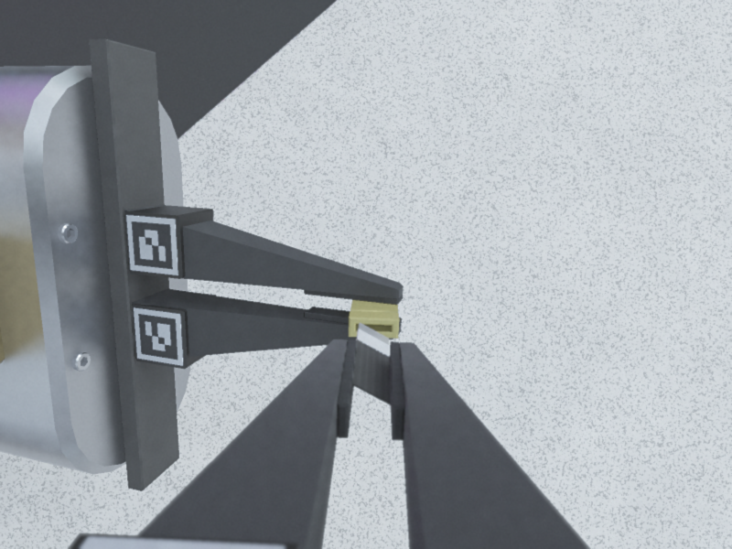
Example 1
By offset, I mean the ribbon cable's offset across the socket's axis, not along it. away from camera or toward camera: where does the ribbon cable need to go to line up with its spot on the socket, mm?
away from camera, 2 mm

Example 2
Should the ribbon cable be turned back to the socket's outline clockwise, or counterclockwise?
counterclockwise

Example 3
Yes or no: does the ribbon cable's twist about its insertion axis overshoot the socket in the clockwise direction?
Yes

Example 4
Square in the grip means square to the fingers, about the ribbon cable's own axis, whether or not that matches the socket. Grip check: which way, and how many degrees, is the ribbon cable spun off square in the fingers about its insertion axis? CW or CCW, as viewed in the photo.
CW 28°
